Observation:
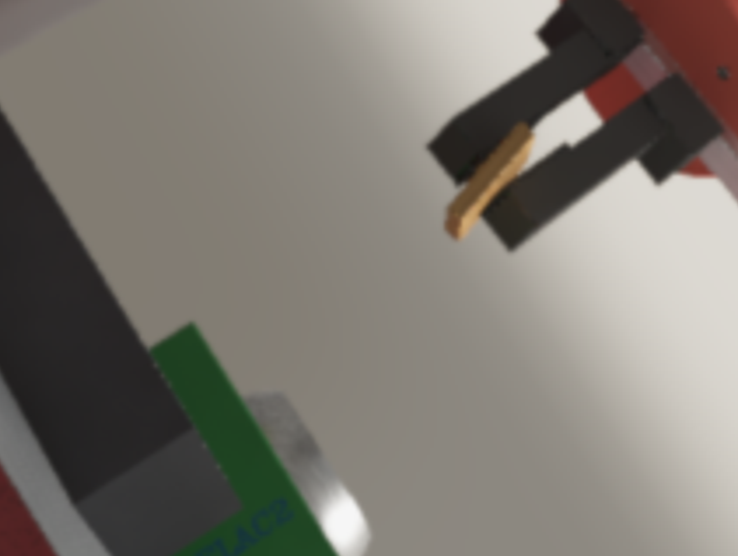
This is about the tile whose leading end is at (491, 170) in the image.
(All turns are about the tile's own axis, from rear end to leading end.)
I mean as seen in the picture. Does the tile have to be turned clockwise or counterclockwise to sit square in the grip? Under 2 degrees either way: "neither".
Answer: Clockwise
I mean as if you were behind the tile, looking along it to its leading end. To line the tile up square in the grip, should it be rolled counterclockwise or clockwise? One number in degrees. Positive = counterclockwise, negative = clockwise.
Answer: 11.1
